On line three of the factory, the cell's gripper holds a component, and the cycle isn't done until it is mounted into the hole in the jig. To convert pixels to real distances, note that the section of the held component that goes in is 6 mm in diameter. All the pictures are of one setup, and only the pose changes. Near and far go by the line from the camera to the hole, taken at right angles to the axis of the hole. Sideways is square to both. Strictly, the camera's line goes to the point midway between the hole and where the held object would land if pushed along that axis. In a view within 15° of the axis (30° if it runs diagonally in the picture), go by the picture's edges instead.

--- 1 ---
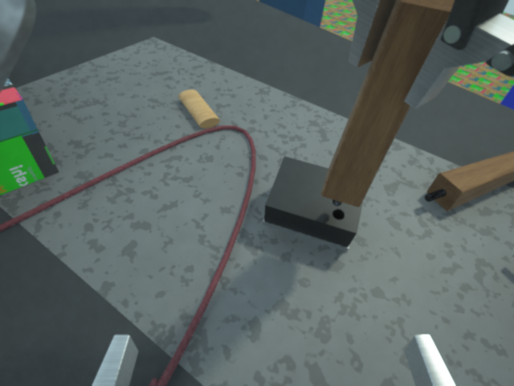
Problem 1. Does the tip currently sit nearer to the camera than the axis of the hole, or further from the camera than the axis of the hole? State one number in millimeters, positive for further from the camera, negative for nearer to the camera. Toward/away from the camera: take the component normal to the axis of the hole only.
2.4
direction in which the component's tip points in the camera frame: [-0.04, 0.57, 0.82]

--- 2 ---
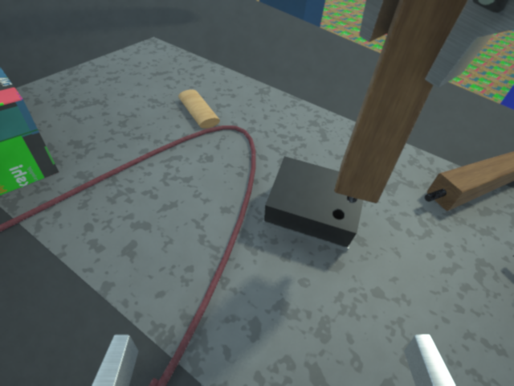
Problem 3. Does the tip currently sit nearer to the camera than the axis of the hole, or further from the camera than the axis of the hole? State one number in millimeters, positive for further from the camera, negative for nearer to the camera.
-1.4
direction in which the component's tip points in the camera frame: [0.01, 0.57, 0.82]

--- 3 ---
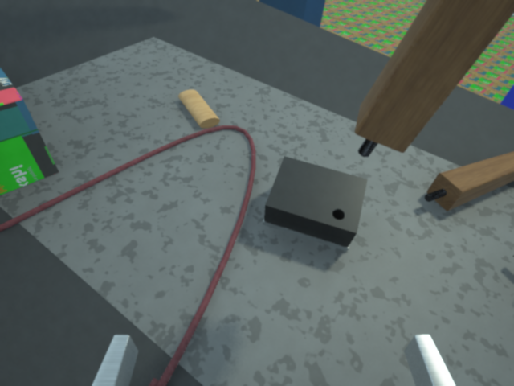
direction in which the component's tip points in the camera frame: [-0.20, 0.56, 0.80]

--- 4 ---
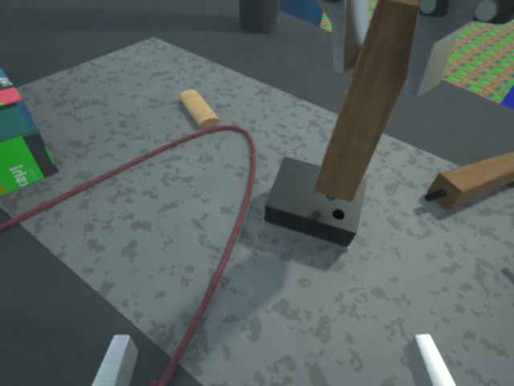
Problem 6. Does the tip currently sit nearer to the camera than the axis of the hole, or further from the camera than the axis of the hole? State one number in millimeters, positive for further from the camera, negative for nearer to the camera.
3.7
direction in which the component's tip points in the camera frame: [-0.02, 0.54, 0.84]

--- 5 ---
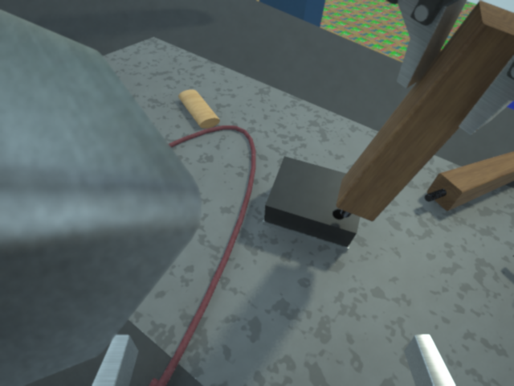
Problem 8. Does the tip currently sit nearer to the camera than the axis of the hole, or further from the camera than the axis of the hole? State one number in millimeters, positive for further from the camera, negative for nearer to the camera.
-1.9
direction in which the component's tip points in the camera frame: [-0.19, 0.54, 0.82]
